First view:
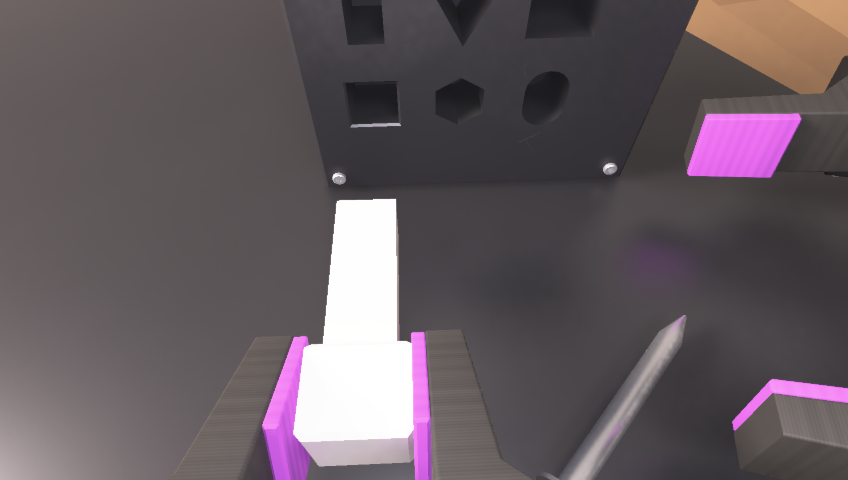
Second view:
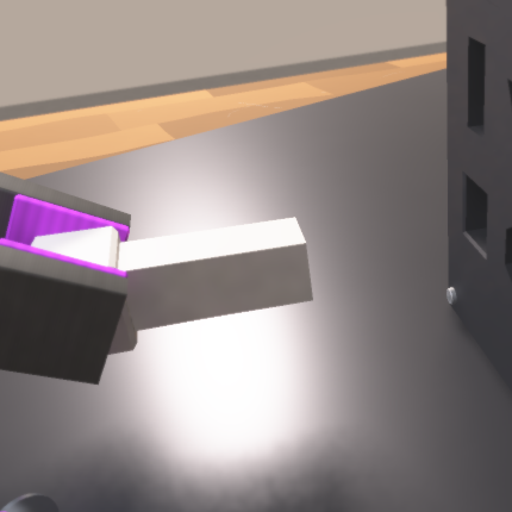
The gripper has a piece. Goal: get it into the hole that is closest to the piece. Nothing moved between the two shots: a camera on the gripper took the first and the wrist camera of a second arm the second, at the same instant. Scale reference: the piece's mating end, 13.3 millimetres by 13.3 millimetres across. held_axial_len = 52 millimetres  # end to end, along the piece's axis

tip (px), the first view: [369, 218]
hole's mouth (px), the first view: [373, 105]
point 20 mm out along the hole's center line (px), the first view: [371, 153]
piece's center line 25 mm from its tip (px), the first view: [365, 311]
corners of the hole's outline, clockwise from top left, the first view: [345, 84], [396, 82], [399, 124], [351, 125]
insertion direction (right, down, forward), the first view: [-0.04, -0.79, 0.61]
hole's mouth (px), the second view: [474, 214]
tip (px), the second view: [304, 258]
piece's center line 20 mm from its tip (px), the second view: [208, 273]
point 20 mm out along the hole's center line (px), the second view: [387, 228]
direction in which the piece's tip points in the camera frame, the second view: [0.95, -0.19, 0.24]
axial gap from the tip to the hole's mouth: 38 mm
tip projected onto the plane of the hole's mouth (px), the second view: [473, 231]
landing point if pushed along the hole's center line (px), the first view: [373, 117]

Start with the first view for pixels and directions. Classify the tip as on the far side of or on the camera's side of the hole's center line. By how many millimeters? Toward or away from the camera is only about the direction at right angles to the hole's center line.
4 mm to the far side

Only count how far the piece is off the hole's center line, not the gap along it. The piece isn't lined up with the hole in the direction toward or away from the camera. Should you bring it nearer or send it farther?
Nearer

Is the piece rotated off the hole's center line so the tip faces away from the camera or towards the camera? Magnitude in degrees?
0.0°

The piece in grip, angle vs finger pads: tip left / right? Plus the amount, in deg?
0.0°
